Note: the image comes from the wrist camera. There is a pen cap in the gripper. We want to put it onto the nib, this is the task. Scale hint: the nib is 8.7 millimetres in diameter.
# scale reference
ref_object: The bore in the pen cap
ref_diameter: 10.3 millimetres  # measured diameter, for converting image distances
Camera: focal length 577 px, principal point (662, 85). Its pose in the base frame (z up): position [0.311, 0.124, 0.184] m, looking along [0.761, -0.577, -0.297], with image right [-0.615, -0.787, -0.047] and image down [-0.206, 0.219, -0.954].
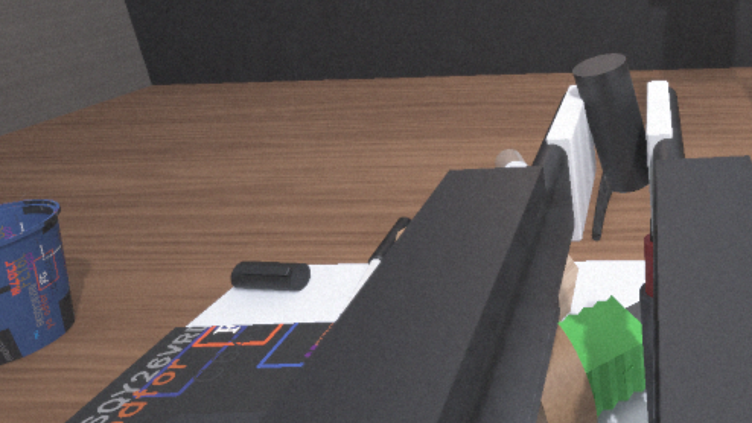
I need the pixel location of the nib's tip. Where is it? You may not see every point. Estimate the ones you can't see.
(655, 204)

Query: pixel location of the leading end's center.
(631, 178)

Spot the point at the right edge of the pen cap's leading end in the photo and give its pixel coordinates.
(656, 173)

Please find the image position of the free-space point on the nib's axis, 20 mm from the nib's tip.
(651, 137)

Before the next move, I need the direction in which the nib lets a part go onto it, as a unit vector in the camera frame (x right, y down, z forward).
[0.05, 0.95, 0.30]

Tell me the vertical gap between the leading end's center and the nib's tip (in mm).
6.7 mm

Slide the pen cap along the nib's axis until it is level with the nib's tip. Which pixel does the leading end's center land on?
(633, 200)

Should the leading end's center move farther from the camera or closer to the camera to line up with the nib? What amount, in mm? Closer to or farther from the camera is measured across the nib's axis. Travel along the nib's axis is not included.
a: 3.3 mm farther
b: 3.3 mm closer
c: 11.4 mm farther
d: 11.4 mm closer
b

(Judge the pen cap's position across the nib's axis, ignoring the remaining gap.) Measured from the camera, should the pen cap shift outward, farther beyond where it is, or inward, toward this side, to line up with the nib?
Inward

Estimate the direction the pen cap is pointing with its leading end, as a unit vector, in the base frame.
[-0.02, -0.20, -0.98]

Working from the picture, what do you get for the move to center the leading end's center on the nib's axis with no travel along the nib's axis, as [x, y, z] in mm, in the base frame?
[-6.2, -3.2, 0.0]

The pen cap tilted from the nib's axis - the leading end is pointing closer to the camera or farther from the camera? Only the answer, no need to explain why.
Farther

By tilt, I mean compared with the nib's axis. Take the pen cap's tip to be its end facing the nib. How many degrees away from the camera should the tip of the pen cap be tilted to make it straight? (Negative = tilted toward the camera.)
-6°

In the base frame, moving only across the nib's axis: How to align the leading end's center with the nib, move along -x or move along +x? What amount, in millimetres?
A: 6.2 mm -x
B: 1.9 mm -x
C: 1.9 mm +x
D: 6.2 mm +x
A

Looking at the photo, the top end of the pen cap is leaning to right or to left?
left

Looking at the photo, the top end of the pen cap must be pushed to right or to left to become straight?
right

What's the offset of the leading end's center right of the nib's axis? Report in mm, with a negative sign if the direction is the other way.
-6.2

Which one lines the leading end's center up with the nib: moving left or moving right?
Right

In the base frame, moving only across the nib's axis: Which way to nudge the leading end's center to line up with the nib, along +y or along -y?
-y
